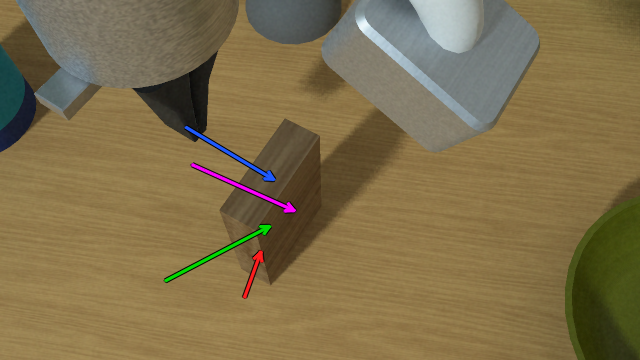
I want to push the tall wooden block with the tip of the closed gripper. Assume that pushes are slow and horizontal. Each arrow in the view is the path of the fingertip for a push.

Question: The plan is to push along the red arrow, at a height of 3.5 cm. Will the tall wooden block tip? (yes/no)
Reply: no
